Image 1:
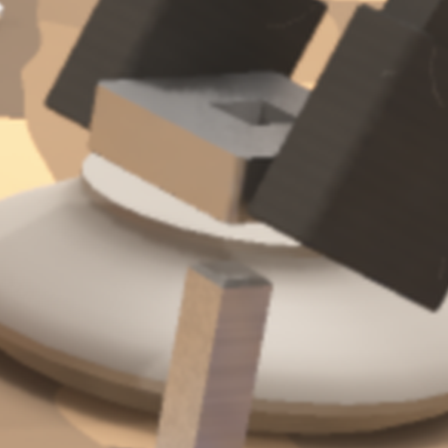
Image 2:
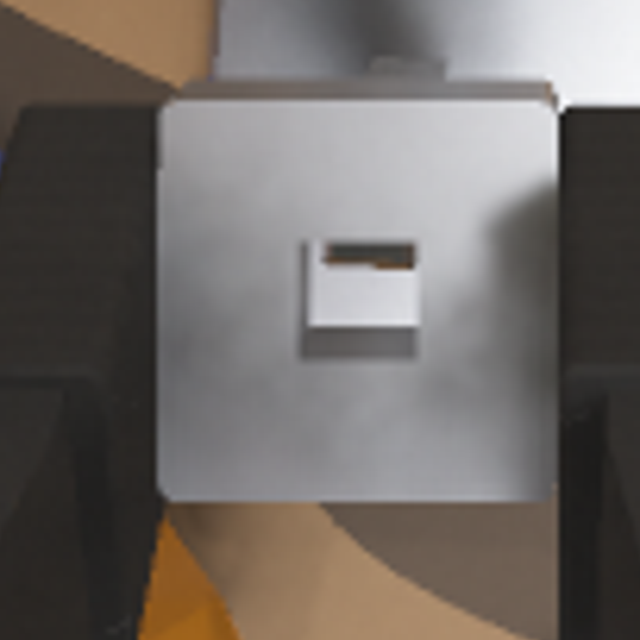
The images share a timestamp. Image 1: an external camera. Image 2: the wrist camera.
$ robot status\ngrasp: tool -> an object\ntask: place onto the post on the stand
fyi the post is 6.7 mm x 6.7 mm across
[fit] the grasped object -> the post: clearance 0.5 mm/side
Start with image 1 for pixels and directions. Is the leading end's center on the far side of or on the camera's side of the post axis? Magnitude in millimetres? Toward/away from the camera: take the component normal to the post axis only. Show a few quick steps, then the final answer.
Image 1: leading end at (245, 179), post at (231, 269)
Image 2: leading end at (367, 267), post at (370, 223)
Let g be the gap along the axis, d the offset away from image 1's camera, and s the offset to the right in image 1
s ≈ -0.2 mm
In image 1 it looks 9.8 mm out along the axis: 0.95 g + 0.31 d = 9.8
In image 2 it looks 0.7 mm across the axis (right is positive): 0.9 d - 0.43 s = 0.7
Solving: g = 10.1 mm, d = 0.7 mm
Answer: Far side, 0.7 mm

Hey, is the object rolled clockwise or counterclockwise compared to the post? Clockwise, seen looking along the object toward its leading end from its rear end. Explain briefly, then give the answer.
Across its leading end, its midline runs from (153, 186) to (335, 173)
Matched to the post, that would run from (148, 184) to (339, 175)
So it's rolled about 4° counterclockwise
Answer: Counterclockwise
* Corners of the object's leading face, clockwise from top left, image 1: (82, 148), (262, 135), (411, 211), (227, 227)
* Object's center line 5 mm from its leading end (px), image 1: (253, 135)
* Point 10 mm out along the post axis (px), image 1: (247, 182)
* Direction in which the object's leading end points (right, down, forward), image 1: [-0.12, 0.94, 0.32]
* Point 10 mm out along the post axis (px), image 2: (358, 263)
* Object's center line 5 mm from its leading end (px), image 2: (361, 289)
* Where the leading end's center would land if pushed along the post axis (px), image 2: (379, 226)
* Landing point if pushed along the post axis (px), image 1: (229, 267)

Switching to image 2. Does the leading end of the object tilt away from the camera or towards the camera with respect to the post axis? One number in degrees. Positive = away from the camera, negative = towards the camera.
0
